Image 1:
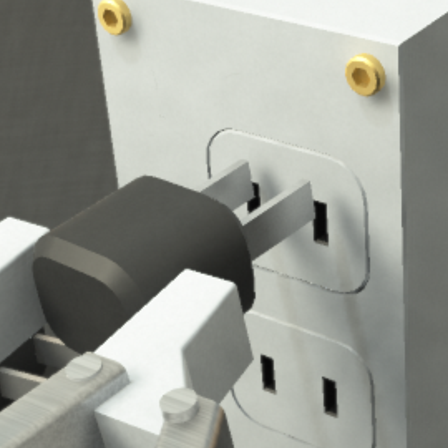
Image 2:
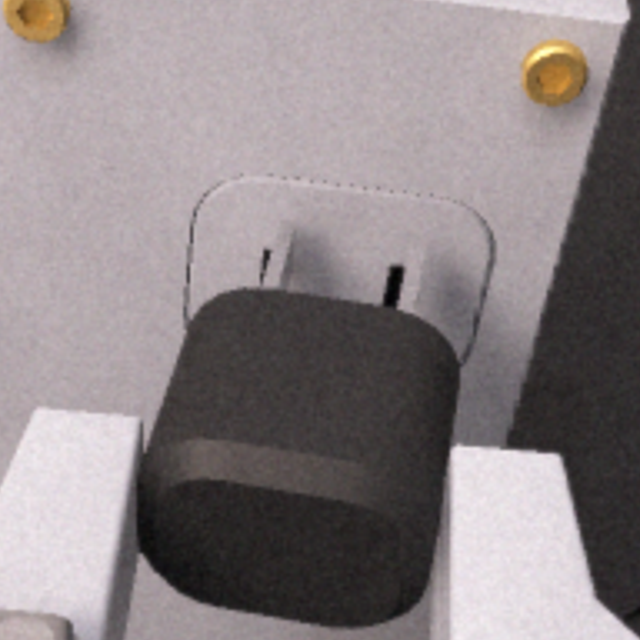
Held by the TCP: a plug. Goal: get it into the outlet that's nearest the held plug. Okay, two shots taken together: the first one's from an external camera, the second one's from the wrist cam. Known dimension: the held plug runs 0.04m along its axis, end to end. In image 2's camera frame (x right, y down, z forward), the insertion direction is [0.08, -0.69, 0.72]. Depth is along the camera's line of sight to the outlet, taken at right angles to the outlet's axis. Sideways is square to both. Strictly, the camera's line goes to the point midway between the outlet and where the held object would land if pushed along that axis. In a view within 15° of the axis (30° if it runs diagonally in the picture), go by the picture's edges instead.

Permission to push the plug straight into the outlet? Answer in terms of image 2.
No. Swing the plug's rear end 6.8° to the right and 2.8° nearer to the camera, pivoting on its tip. Turn it 2.9° clockwise, as seen from its rear end. Shift the plug 1.4 mm to the left and 5.8 mm further from the camera. Then guide it straight in.
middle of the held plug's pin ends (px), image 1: (279, 186)
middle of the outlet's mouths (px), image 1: (286, 212)
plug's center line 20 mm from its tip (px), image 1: (186, 248)
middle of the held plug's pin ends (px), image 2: (351, 254)
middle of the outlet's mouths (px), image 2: (335, 288)
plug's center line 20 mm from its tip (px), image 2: (317, 391)
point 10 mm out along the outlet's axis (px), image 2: (331, 349)
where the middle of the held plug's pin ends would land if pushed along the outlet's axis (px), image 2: (351, 241)
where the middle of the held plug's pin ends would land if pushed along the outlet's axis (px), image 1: (288, 180)
